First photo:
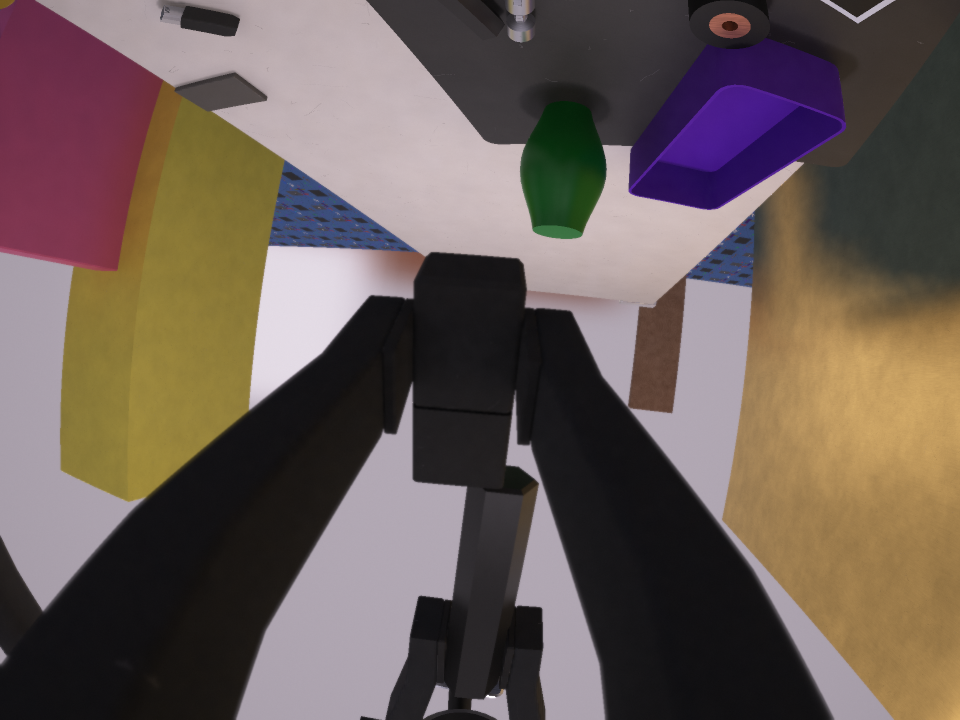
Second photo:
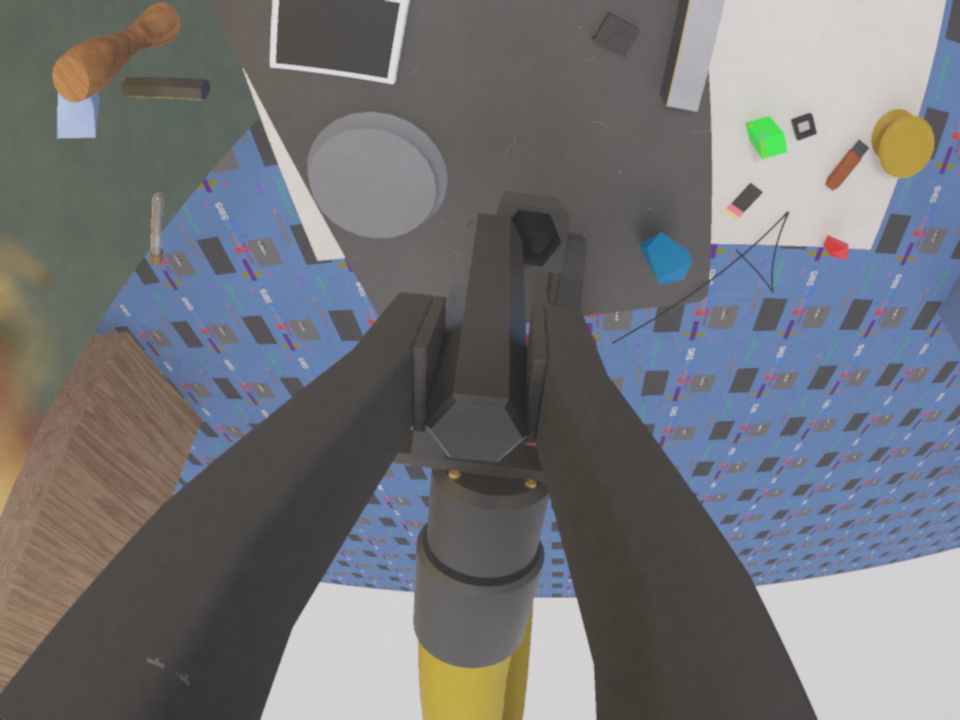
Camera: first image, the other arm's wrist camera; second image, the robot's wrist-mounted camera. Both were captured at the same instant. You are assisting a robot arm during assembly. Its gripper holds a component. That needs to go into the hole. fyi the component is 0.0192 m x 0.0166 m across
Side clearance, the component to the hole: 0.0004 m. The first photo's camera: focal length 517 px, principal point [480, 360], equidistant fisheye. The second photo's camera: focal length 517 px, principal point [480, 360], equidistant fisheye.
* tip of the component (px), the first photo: [504, 475]
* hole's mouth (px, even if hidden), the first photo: [460, 460]
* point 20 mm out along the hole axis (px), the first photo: [457, 513]
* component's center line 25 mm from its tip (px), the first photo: [492, 552]
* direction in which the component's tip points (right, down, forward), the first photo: [0.12, -0.97, -0.22]
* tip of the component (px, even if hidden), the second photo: [491, 237]
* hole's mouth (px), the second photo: [530, 238]
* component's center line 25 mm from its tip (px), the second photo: [488, 276]
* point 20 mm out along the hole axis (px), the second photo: [532, 250]
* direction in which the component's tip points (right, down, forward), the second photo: [0.05, -0.62, 0.78]
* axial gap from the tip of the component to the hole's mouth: 3.5 mm
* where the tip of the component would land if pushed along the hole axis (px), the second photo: [492, 235]
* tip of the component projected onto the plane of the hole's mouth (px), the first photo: [505, 466]

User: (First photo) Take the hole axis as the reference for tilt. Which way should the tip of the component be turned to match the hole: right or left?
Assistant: Left

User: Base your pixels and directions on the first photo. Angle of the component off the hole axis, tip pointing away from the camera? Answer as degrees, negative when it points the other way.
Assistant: 15

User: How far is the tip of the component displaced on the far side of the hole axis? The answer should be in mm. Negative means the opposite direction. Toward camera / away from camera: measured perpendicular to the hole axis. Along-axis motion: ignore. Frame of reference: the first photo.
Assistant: -0.5

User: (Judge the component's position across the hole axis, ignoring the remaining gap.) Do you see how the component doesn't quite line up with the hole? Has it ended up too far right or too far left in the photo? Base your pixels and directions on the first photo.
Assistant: It's ended up too far right.

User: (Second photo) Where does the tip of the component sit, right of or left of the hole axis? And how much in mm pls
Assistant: 12.1 mm left

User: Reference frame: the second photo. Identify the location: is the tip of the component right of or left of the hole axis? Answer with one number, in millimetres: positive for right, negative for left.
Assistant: -12.1
